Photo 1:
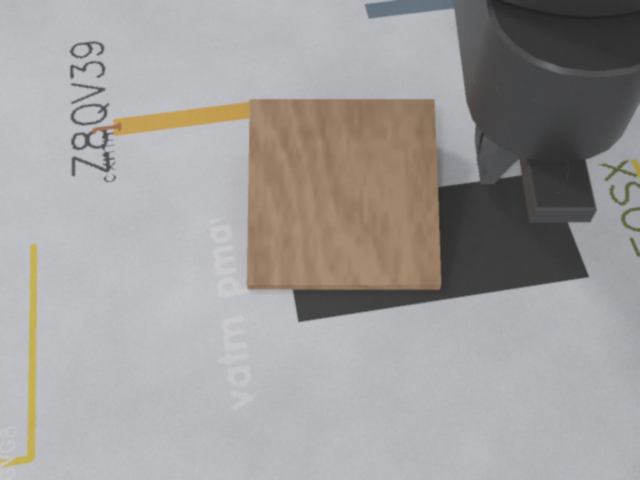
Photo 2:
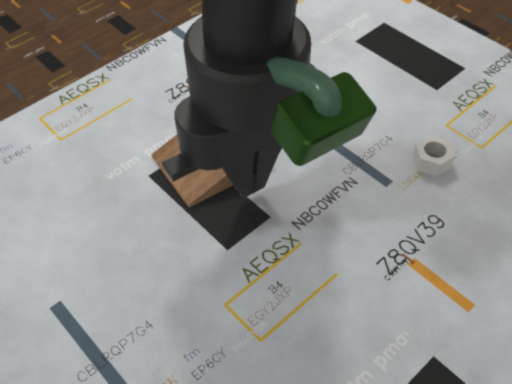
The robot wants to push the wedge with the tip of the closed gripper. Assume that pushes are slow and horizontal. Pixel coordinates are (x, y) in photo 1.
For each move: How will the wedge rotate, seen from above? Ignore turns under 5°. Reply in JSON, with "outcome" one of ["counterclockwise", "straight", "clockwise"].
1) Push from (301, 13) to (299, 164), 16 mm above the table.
{"outcome": "counterclockwise"}
